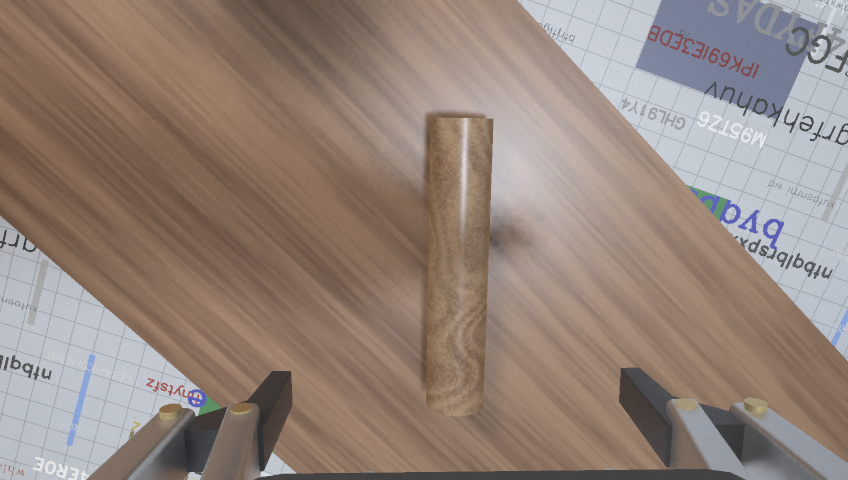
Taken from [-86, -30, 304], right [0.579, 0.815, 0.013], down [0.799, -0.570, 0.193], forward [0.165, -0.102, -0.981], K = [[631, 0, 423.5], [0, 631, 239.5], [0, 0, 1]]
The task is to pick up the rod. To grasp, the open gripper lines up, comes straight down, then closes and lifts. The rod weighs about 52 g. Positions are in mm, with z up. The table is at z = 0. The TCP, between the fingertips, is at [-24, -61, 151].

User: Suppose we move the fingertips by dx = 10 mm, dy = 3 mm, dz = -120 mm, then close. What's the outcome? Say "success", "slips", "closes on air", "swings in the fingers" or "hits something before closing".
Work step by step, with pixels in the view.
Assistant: Open fingertips: [362, 288] and [552, 286]
Their height above the table: 31 mm
Way in: clear.
Between the pads: nothing. They close 3 mm short of it.
Answer: closes on air

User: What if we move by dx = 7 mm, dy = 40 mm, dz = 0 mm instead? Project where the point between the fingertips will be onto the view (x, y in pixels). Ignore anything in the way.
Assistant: [601, 320]

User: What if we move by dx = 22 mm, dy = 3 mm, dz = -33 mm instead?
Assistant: [496, 390]

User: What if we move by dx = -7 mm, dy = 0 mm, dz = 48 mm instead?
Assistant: [452, 468]

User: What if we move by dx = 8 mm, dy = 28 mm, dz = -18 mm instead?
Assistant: [550, 328]

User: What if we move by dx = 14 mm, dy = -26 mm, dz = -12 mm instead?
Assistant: [407, 457]

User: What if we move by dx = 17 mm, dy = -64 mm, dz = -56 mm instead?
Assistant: [327, 455]

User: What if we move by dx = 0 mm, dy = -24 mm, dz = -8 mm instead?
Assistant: [384, 422]

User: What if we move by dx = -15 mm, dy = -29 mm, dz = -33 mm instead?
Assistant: [345, 357]
